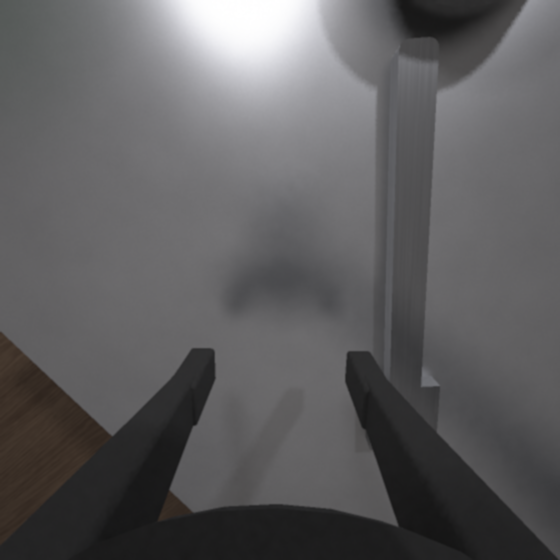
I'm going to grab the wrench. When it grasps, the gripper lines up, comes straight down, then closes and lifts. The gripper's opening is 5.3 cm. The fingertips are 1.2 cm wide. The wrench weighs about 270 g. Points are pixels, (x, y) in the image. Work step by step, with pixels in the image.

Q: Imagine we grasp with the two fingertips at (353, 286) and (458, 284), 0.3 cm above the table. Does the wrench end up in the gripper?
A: Way in: clear.
The fingers overlap it by 0.7 cm from their tips.
Width at the pads: 1.5 cm
Once gripped, the pads press on it head-on.
Weight: about 270 g
Center of mass: (405, 290), 0.2 cm horizontally from the middle of where it's gripped
The pads can hold that.
Answer: Yes
